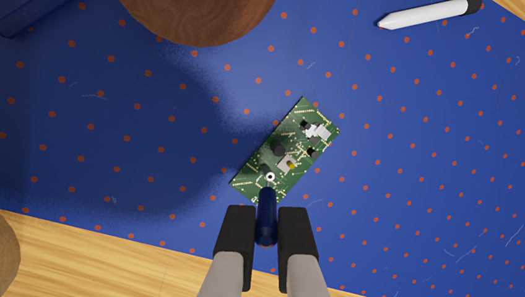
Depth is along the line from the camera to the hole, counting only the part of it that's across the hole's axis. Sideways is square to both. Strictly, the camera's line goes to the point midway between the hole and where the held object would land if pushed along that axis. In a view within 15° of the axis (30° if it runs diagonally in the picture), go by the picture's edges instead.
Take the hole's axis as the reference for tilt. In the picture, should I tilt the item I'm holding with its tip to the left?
Yes
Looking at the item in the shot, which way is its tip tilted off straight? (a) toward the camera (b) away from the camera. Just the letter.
b
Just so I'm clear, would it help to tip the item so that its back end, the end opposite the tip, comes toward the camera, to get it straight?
No
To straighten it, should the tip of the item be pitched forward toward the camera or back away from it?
The tip should be pitched forward toward the camera.
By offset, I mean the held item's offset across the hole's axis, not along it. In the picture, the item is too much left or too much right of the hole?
Too much left
